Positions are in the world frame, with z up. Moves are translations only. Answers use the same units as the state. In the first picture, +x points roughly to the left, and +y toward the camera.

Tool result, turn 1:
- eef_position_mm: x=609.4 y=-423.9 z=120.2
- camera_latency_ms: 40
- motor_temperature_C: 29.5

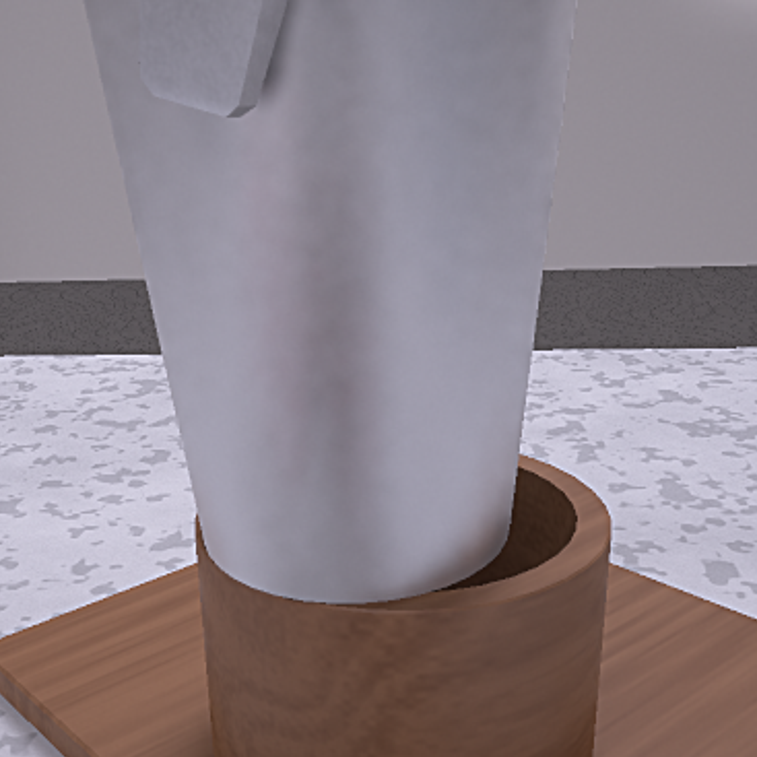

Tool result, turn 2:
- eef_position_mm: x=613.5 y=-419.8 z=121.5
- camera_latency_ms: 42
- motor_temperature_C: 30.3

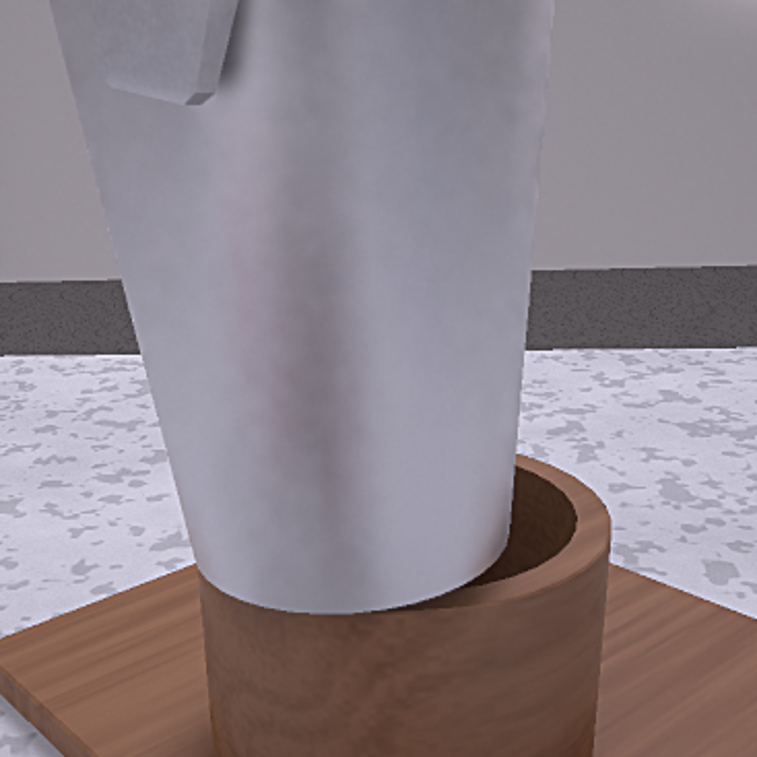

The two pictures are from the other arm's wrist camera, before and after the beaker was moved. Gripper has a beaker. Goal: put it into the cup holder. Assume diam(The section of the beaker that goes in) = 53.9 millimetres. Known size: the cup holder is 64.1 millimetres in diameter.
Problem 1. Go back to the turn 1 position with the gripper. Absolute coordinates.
x=609.4 y=-423.9 z=120.2
